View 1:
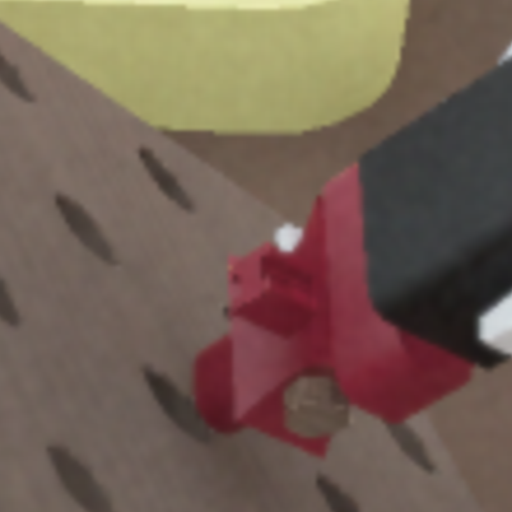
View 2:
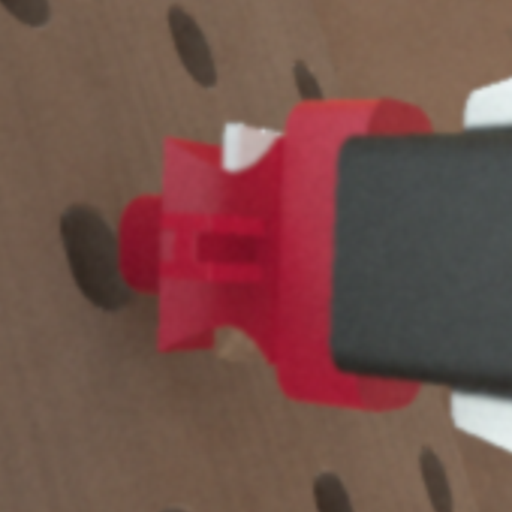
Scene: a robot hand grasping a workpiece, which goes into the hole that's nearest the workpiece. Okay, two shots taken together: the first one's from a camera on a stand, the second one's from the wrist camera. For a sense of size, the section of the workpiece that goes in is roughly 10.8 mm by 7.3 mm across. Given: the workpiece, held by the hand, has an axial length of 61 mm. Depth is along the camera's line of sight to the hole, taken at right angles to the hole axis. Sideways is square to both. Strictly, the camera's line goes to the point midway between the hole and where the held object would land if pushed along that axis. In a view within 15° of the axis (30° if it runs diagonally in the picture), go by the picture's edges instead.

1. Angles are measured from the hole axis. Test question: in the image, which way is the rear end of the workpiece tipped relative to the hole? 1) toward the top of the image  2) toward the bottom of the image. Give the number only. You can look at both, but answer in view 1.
2
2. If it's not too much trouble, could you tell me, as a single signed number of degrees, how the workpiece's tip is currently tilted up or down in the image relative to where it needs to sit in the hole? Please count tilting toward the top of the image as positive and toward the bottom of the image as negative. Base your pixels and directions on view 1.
+10°
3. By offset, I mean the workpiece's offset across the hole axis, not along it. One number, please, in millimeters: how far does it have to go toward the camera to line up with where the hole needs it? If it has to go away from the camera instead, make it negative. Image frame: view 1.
+2.7 mm
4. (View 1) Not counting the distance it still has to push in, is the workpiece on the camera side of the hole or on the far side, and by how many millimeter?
On the far side, 2.7 mm.
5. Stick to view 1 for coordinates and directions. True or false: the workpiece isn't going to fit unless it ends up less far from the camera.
True
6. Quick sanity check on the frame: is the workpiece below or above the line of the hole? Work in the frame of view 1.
Below
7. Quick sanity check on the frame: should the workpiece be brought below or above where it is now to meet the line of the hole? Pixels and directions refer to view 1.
Above
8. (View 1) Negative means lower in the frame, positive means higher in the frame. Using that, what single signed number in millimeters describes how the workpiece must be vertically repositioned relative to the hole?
+2.1 mm
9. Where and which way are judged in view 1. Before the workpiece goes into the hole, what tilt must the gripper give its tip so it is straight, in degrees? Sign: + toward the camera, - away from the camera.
+23°
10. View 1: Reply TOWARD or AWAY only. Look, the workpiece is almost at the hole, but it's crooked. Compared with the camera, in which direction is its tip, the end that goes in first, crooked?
AWAY
